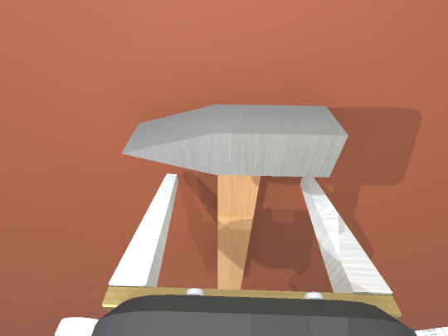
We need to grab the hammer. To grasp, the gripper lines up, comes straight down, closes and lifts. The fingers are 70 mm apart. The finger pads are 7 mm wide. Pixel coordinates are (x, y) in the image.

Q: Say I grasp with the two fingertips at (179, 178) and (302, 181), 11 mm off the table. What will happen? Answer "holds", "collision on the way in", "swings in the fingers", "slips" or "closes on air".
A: holds
